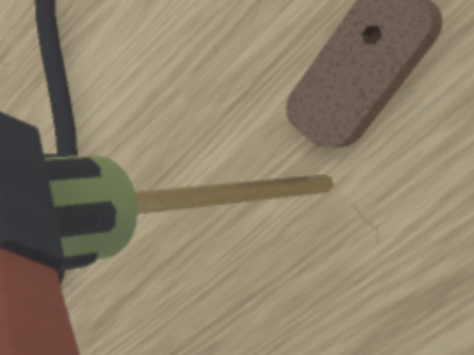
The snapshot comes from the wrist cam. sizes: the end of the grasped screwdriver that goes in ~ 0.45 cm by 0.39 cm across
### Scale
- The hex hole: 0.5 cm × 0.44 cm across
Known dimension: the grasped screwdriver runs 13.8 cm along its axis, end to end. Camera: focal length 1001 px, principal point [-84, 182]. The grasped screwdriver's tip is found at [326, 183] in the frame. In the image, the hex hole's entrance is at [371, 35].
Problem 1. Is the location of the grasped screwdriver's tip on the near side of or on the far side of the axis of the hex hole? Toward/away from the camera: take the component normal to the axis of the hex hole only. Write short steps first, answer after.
Tip at [326, 183], hex hole at [371, 35]
Gap along the axis ≈ 5.2 mm
Pushed straight in, it lands at [336, 182]
Its miss has a component of 25.6 px to the far side
Scale that way ≈ 4.21 px/mm
Offset = 25.6 / 4.21 = 6.1 mm
So: far side
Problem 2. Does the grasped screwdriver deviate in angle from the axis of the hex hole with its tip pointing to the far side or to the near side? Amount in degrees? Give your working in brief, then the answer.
Tip at [326, 183]
50 mm back along its center line: [196, 196]
If it were straight, that would be at [209, 192]
The difference has a component of 13.2 px to the far side
At about 4.34 px/mm, that's 13.2 / 4.34 = 3.0 mm
Its tail end leans asin(3.0 / 50) = 3° that way, so its tip points to the near side
So: 3 degrees to the near side
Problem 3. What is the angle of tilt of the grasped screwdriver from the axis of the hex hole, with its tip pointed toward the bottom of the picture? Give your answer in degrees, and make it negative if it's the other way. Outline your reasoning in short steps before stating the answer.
Tip at [326, 183]
50 mm back along its center line: [196, 196]
If it were straight, that would be at [209, 192]
The difference has a component of 6.0 px toward the bottom of the picture
At about 4.89 px/mm, that's 6.0 / 4.89 = 1.2 mm
Its tail end leans asin(1.2 / 50) = 1° that way, so its tip points toward the top of the picture
So: -1
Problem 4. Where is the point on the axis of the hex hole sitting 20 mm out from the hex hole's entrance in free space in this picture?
[331, 29]
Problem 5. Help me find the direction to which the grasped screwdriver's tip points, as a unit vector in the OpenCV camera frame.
[0.78, -0.05, 0.62]
